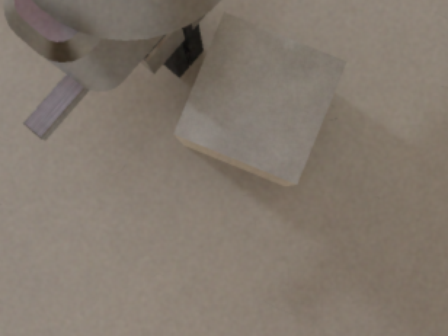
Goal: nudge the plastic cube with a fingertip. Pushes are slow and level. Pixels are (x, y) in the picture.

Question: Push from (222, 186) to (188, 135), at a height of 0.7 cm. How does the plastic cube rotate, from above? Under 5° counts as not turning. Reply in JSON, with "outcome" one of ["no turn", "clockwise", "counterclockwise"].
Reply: {"outcome": "clockwise"}

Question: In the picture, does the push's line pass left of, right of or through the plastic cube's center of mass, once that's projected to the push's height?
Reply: Left of it

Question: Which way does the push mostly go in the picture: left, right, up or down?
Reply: up
